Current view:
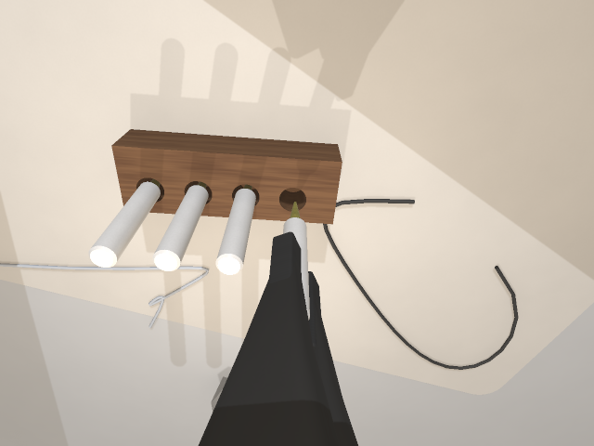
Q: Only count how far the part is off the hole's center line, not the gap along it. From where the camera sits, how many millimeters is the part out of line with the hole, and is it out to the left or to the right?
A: 1.3 mm, to the right
